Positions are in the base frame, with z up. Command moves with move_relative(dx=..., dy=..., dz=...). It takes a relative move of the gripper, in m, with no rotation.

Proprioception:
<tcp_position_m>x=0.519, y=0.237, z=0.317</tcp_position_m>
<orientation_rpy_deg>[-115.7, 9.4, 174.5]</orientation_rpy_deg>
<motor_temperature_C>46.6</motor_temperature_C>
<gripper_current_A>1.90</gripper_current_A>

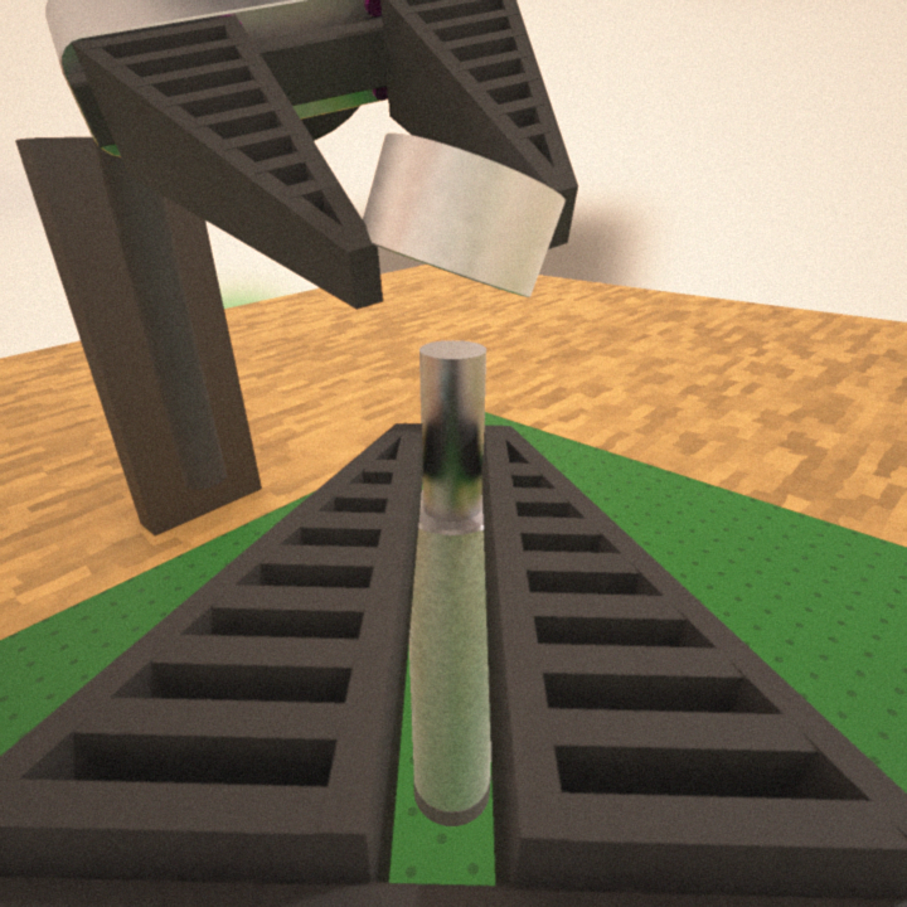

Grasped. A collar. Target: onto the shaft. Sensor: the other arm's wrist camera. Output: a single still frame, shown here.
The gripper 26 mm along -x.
move_relative(dx=-0.026, dy=0.000, dz=0.000)
